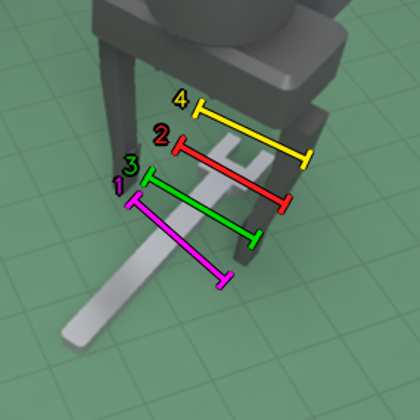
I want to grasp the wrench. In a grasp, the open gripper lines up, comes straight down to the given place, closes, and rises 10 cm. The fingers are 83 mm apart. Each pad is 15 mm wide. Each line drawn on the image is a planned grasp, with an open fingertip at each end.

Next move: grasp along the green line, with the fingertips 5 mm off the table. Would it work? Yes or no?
Yes
